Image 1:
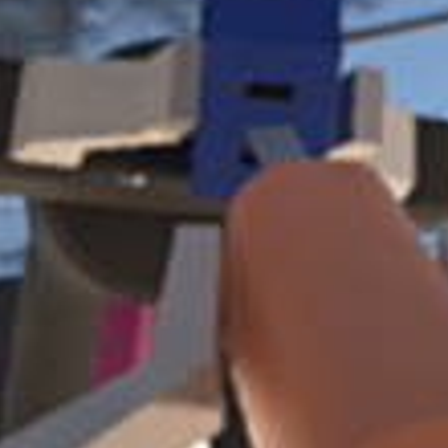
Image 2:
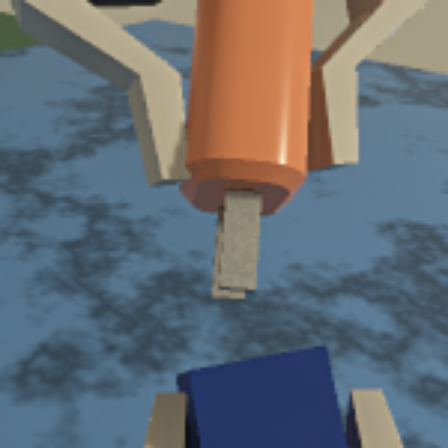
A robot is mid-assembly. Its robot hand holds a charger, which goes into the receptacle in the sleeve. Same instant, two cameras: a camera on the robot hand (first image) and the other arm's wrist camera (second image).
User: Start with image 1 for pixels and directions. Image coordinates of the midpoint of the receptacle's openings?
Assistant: (264, 126)

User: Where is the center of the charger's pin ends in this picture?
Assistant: (265, 166)

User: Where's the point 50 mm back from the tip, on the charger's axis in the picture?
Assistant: (381, 436)

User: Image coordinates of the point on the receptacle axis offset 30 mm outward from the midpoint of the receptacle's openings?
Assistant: (264, 242)

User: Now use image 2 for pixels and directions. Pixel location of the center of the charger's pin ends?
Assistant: (232, 295)

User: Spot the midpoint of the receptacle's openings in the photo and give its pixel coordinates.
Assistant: (243, 361)

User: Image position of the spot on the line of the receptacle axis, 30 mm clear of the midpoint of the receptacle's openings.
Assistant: (214, 198)

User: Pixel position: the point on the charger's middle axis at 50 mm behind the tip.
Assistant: (249, 45)

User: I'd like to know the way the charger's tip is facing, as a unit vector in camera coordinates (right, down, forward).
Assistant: [-0.07, 0.96, -0.26]

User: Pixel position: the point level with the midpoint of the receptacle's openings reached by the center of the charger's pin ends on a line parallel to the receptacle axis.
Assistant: (243, 361)

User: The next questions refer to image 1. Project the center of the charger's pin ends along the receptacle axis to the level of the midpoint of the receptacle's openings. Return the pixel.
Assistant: (265, 126)

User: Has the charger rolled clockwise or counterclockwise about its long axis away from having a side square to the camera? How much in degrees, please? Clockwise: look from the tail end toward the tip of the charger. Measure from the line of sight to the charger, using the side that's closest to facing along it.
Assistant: Clockwise, 26°

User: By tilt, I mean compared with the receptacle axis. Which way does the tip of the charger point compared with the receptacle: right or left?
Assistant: Left

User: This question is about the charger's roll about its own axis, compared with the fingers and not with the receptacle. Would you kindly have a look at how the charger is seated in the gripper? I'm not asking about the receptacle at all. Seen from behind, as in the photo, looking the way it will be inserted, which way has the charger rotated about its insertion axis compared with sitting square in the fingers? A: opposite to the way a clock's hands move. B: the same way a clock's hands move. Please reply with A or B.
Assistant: B

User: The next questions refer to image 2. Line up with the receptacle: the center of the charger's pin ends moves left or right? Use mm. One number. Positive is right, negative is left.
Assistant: -0.1
